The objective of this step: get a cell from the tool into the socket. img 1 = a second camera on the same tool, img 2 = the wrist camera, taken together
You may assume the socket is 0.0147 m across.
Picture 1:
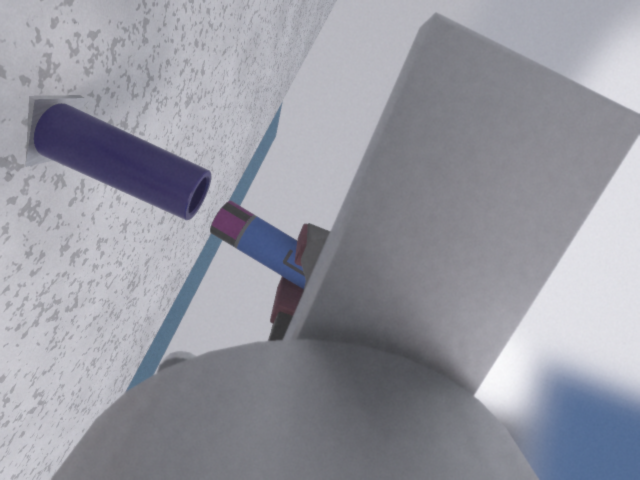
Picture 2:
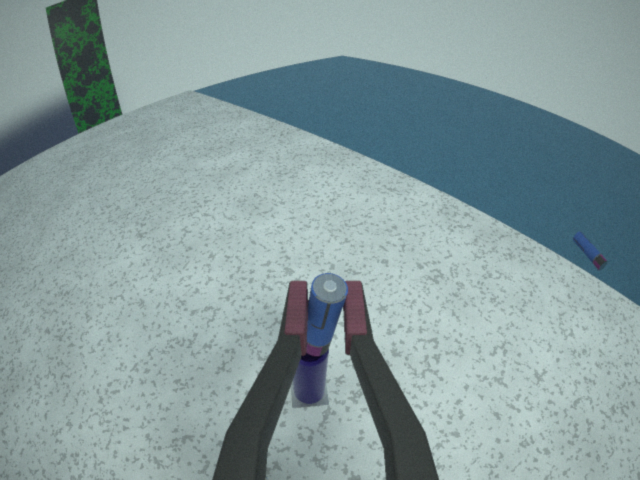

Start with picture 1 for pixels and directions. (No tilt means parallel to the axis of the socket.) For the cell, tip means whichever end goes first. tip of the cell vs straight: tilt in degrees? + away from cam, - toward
+4°

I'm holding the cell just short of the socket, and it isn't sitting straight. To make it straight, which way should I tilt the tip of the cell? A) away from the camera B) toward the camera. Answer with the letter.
B

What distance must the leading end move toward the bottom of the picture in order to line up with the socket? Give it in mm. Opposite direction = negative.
-3.6

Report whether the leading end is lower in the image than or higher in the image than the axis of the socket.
lower

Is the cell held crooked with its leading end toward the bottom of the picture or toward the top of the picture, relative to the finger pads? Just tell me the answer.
up

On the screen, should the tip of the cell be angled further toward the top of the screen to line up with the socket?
No

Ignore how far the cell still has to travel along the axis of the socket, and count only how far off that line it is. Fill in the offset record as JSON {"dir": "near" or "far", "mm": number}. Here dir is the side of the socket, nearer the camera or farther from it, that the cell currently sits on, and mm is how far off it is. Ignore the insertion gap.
{"dir": "near", "mm": 1.6}

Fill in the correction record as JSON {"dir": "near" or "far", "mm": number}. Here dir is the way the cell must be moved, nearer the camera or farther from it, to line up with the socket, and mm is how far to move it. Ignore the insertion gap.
{"dir": "far", "mm": 1.6}

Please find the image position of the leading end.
(220, 216)

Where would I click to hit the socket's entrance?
(199, 196)

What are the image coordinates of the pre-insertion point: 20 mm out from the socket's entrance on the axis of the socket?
(248, 218)

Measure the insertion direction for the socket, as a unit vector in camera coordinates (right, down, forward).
[-0.90, -0.42, -0.09]

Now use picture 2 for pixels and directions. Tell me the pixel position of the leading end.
(315, 343)

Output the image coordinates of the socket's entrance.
(309, 349)

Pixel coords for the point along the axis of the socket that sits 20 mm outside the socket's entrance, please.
(310, 328)

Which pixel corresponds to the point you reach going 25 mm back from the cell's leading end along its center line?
(321, 319)

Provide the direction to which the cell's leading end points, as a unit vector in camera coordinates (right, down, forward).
[-0.13, 0.68, 0.72]

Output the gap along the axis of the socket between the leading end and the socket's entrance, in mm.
10.5

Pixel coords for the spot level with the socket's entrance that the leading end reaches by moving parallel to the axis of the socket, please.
(315, 353)

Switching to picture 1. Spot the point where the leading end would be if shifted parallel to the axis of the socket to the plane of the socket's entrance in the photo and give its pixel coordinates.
(193, 204)

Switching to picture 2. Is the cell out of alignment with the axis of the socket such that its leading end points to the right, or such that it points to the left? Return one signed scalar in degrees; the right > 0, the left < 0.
-5

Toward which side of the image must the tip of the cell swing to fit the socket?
Right
